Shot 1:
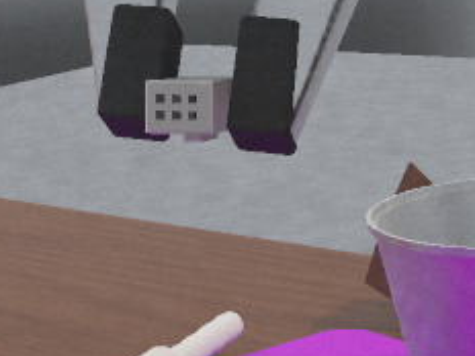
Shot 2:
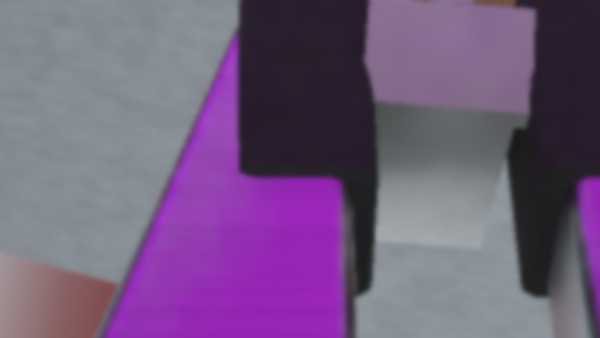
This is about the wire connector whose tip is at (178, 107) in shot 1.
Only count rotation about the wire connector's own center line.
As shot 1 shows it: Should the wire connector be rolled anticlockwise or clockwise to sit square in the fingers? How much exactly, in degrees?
clockwise, 5°
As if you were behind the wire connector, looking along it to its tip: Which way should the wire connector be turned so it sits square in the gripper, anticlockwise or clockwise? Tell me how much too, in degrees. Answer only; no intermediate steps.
anticlockwise, 5°
